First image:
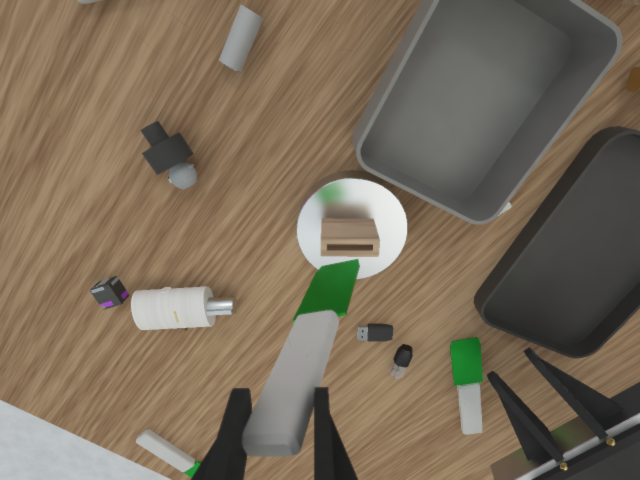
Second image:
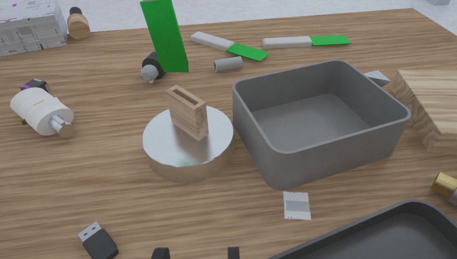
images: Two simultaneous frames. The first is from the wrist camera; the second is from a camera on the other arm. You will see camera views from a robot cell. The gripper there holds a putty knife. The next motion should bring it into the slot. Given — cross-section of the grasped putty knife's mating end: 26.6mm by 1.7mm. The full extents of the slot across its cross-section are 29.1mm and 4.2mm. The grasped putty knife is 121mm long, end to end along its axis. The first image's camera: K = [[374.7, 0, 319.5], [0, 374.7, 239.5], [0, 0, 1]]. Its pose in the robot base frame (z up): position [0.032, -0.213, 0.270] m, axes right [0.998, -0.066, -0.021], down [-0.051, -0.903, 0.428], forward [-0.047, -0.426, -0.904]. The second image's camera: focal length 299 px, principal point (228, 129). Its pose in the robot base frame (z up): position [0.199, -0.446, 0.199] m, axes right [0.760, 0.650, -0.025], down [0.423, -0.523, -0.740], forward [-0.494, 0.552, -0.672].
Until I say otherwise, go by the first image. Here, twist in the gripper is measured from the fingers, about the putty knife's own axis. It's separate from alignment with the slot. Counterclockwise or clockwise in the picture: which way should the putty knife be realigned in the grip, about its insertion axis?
clockwise
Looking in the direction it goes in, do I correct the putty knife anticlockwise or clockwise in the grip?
clockwise
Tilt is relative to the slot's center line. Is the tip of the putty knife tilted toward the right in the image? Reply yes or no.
yes
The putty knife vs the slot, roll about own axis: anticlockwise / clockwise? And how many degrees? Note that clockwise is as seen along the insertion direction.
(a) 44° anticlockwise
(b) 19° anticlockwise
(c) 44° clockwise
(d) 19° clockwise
b
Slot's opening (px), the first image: (350, 247)
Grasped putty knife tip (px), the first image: (340, 262)
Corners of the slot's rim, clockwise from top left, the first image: (327, 244), (373, 245), (372, 251), (327, 250)
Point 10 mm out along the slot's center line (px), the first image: (350, 255)
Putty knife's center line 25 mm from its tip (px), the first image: (331, 285)
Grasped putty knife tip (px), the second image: (176, 72)
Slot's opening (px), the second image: (185, 96)
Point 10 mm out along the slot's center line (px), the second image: (183, 86)
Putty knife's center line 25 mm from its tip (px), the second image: (167, 40)
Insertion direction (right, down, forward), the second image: [0.03, 0.74, 0.67]
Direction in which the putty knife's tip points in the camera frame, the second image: [0.18, 0.82, 0.55]
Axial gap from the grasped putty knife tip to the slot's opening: 0.020 m
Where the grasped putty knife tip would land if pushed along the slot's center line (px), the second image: (179, 92)
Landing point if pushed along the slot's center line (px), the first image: (339, 247)
